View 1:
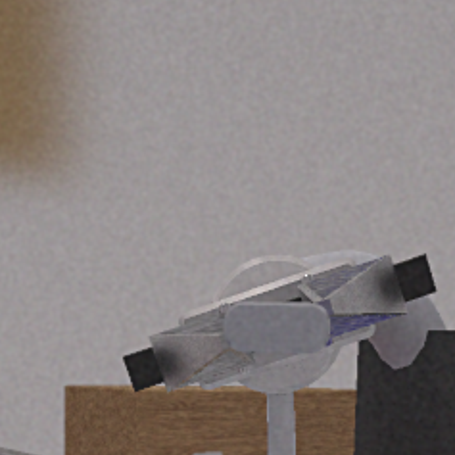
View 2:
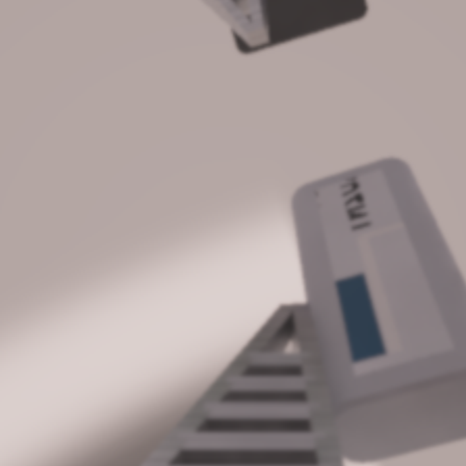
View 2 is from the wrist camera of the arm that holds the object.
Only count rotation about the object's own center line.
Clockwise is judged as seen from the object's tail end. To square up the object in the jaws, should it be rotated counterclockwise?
No
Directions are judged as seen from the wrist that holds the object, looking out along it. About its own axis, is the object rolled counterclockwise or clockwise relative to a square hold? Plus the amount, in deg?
Counterclockwise, 20°
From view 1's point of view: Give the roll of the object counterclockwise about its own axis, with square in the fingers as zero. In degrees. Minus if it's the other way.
-20
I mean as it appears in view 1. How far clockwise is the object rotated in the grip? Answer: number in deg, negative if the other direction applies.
20
